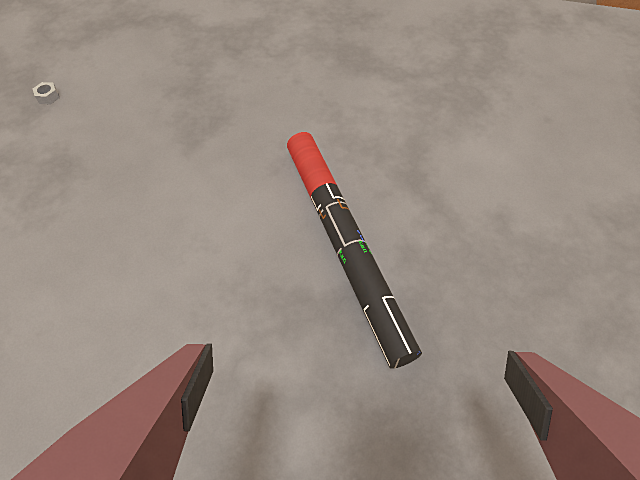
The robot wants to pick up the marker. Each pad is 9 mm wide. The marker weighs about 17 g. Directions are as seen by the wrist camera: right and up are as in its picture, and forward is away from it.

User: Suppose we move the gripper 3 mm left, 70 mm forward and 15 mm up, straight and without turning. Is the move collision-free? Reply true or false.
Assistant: true
